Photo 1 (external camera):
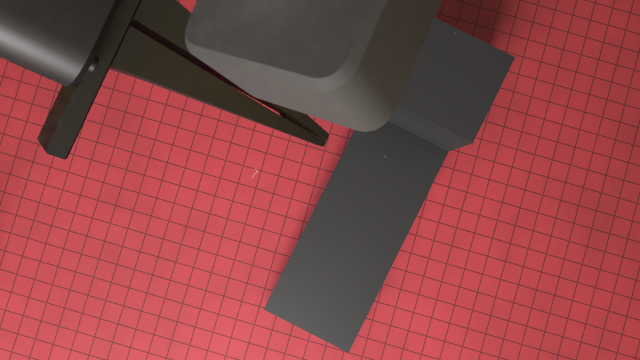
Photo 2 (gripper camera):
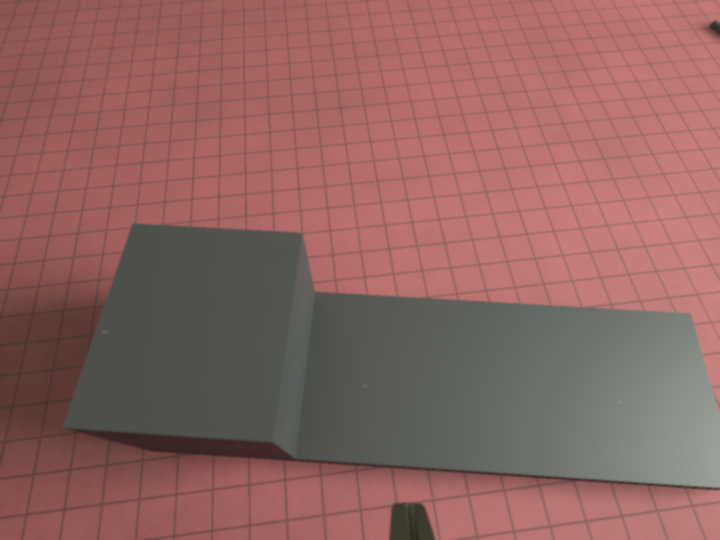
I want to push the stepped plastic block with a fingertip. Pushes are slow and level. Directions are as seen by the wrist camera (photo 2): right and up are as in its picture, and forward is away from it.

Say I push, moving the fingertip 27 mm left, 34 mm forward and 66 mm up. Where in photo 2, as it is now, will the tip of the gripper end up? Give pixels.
(301, 215)

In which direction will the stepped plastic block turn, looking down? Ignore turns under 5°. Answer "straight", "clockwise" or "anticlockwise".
straight
